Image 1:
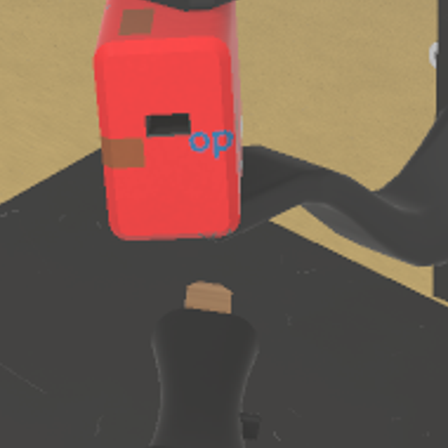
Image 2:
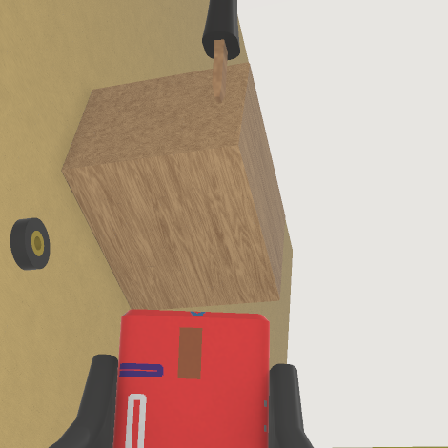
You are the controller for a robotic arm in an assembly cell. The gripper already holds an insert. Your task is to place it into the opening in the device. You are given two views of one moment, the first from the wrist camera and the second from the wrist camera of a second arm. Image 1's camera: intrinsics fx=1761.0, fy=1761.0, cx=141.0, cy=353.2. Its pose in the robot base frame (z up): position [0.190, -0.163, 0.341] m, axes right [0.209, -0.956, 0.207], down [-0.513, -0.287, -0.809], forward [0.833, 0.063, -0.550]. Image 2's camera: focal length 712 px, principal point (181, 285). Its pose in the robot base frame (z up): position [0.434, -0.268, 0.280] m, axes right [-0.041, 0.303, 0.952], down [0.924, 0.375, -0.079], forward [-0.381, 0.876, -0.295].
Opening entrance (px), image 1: (168, 125)
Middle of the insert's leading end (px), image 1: (209, 287)
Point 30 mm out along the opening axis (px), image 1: (155, 234)
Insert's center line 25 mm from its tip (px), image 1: (200, 413)
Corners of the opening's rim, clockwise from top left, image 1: (146, 116), (188, 114), (189, 133), (148, 135)
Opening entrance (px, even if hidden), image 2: (210, 319)
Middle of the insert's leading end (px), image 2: (218, 99)
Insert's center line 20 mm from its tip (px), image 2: (223, 10)
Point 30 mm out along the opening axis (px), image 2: (215, 173)
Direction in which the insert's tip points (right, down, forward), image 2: [-0.06, 0.97, -0.24]
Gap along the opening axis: 42.9 mm
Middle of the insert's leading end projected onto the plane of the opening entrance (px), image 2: (211, 312)
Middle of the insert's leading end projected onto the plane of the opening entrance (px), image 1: (218, 122)
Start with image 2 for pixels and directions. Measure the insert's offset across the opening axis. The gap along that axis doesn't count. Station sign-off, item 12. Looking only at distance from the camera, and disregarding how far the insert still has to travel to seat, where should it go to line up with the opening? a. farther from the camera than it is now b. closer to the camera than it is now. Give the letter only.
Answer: a
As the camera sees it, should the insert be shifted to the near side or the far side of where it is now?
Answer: the far side
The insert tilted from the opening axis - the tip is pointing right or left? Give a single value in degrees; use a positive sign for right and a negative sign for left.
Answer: -1
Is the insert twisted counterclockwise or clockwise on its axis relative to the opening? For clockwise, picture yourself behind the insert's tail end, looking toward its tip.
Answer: Clockwise
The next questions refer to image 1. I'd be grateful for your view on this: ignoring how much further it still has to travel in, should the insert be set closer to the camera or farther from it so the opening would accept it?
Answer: farther
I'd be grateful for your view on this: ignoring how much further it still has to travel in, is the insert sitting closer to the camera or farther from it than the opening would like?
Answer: closer
